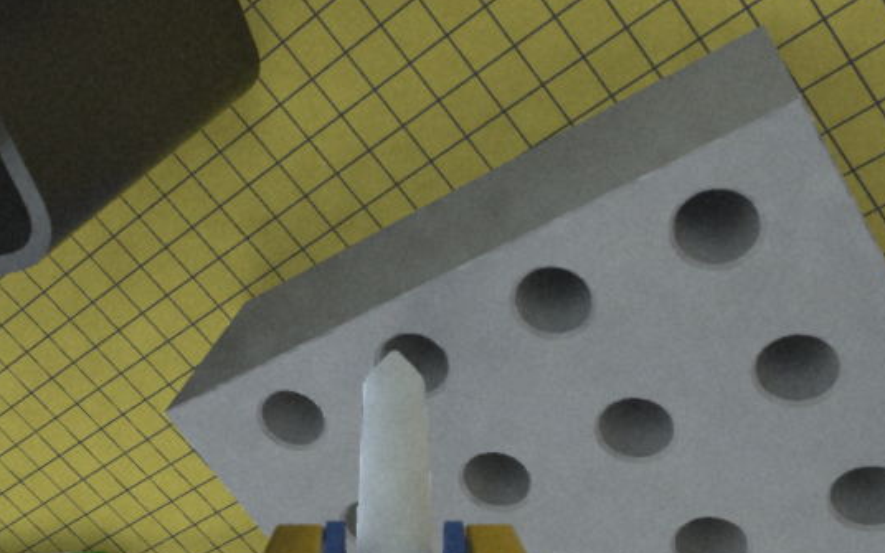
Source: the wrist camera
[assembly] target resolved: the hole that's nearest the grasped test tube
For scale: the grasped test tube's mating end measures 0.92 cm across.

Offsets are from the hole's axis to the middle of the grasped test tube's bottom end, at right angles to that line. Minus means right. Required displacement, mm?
-3.2 mm
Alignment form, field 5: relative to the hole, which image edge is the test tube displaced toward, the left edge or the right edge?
Left edge
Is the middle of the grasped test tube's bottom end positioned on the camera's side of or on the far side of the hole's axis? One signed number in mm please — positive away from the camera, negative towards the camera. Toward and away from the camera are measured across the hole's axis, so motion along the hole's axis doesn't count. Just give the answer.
-1.6
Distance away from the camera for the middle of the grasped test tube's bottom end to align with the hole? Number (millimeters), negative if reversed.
1.6
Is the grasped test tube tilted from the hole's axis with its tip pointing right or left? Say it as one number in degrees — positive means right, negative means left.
-13
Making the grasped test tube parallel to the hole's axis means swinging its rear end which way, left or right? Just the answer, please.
left
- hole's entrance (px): [412, 366]
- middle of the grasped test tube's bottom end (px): [394, 357]
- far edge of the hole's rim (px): [402, 392]
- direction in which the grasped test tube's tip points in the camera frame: [0.00, -0.47, 0.88]
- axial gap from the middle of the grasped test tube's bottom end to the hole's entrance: 1.7 mm
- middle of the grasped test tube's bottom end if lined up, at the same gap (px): [410, 372]
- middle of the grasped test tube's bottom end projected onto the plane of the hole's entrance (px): [397, 351]
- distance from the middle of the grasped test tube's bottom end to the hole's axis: 3.6 mm
